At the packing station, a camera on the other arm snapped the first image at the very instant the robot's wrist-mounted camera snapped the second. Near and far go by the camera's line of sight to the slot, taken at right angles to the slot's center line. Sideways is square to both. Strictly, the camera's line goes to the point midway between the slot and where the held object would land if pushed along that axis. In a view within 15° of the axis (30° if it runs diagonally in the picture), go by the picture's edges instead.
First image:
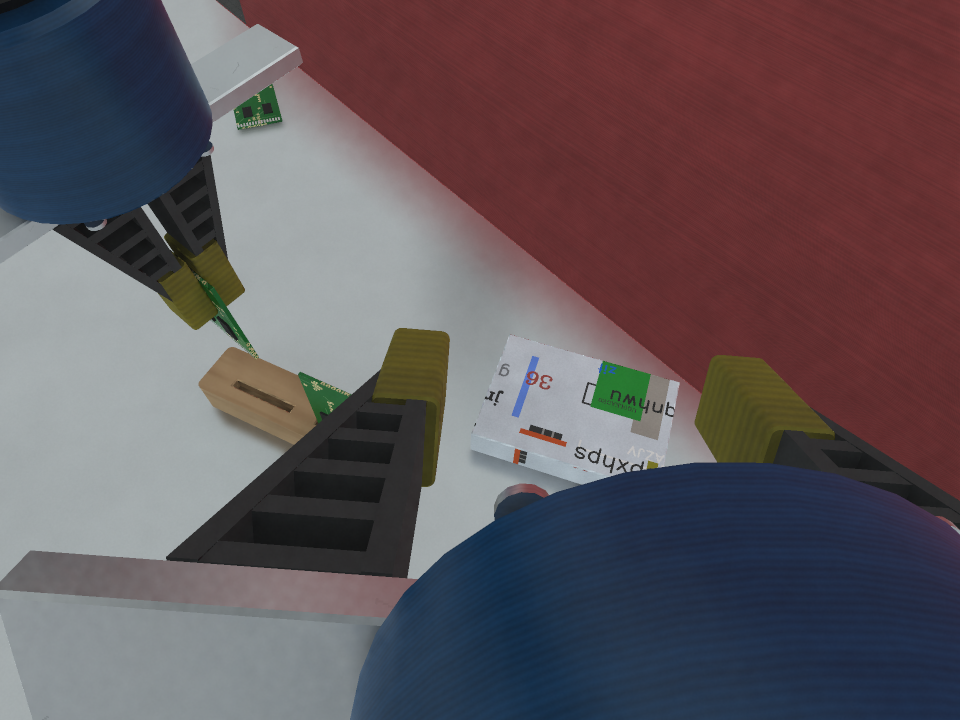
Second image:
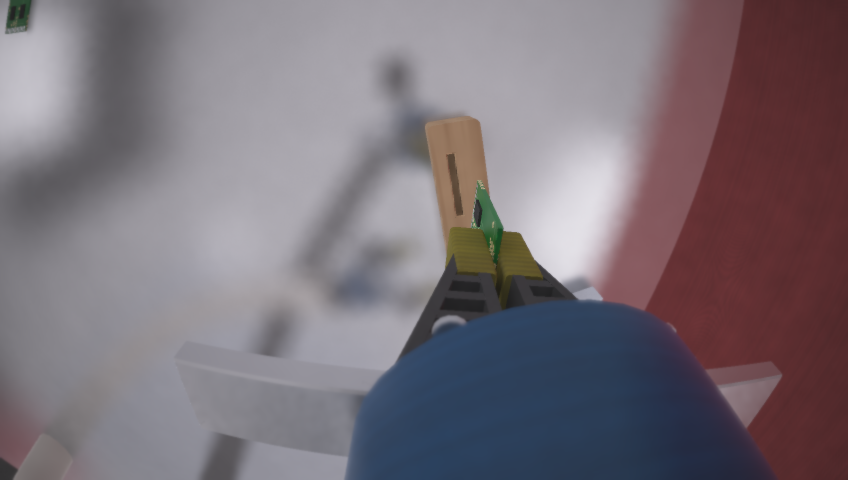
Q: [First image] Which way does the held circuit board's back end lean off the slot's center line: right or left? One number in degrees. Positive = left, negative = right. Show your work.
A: Tip at [233, 337]
10 mm back along its center line: [224, 324]
If it were straight, that would be at [225, 323]
The difference has a component of 1.7 px left
At about 2.62 px/mm, that's 1.7 / 2.62 = 0.6 mm
Its back end leans asin(0.6 / 10) = 3° that way, so its tip points right
=> 3
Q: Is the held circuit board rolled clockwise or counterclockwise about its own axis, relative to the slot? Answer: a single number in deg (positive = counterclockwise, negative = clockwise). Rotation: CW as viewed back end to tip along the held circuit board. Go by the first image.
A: -15
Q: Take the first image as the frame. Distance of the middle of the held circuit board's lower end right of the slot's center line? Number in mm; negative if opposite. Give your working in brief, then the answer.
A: Tip at [233, 337], slot at [262, 395]
Gap along the axis ≈ 47.1 mm
Pushed straight in, it lands at [263, 394]
Its miss has a component of 1.4 px right
Scale that way ≈ 2.2 px/mm
Offset = 1.4 / 2.2 = 0.6 mm
=> 0.6
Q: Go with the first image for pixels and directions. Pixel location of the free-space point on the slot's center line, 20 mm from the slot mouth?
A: [250, 373]
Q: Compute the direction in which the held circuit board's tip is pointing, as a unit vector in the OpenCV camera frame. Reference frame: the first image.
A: [0.01, 0.49, 0.87]
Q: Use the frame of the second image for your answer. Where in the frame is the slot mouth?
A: [455, 185]
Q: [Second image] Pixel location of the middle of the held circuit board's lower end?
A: [473, 217]
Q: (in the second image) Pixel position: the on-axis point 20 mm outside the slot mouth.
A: [461, 197]
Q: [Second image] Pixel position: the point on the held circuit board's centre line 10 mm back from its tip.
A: [476, 227]
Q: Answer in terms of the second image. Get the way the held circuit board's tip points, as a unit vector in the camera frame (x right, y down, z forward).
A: [0.01, -0.41, 0.91]
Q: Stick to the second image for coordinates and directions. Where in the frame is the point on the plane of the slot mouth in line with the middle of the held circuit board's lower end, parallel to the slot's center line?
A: [456, 186]
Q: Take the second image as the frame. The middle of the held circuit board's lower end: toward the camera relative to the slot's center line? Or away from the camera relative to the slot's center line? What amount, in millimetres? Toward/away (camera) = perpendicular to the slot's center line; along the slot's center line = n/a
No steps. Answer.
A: away, 0.5 mm
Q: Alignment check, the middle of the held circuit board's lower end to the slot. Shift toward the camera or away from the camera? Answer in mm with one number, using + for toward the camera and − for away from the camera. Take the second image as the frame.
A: 0.5
